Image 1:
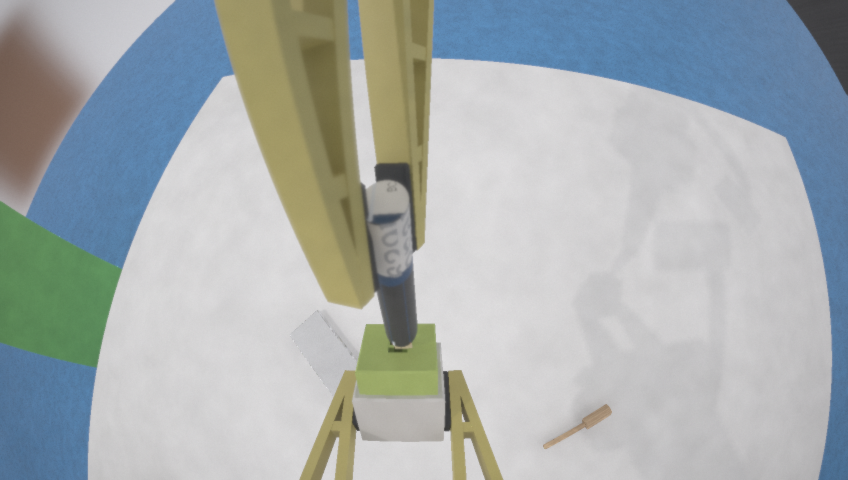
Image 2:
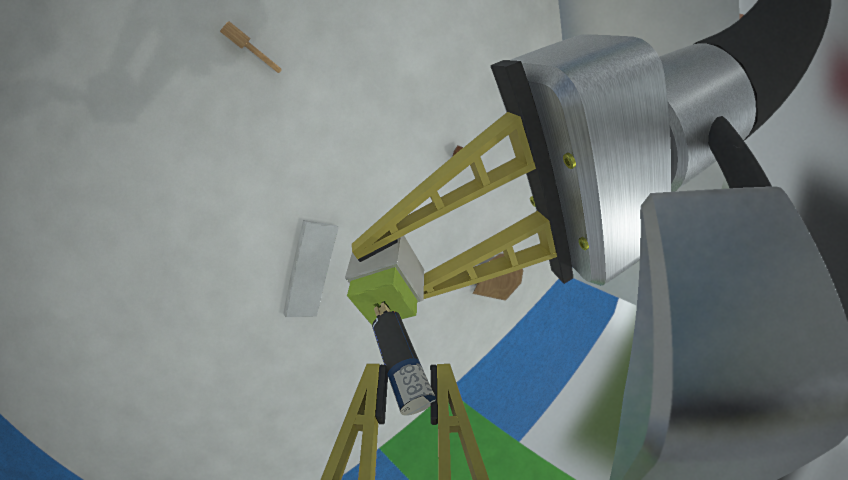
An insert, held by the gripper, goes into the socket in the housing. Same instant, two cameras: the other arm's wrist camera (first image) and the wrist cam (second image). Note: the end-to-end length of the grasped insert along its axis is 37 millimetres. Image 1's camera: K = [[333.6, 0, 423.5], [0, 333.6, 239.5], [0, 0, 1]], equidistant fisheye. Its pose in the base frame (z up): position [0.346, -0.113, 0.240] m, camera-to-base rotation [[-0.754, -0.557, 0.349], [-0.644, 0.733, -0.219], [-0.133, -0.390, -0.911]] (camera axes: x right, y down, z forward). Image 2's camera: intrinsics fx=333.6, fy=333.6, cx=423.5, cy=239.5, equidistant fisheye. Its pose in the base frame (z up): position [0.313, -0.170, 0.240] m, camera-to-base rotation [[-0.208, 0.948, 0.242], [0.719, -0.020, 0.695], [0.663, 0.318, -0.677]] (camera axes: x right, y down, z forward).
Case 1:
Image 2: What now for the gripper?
Tilt the insert's tail end 18.0° left and 12.2° farther from the camera, pivoting on its tip. Move the insert 1.5 mm farther from the camera. Then guide it straight in.
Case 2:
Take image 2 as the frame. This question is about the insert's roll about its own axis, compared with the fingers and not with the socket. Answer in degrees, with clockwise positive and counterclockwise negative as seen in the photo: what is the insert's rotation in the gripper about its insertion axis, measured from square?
-25.4°
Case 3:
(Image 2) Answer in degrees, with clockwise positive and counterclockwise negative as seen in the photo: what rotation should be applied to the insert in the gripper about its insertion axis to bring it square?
+25.4°
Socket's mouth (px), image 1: [398, 345]
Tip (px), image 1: [403, 341]
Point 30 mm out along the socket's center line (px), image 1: [388, 212]
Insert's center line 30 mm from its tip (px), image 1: [389, 240]
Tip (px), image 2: [381, 308]
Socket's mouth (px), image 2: [381, 307]
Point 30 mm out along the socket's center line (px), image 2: [370, 391]
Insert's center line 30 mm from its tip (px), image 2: [409, 383]
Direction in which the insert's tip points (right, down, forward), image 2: [-0.32, -0.46, 0.83]
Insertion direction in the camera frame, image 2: [0.02, -0.61, 0.79]
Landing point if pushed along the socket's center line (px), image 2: [382, 304]
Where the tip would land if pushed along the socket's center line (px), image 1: [404, 347]
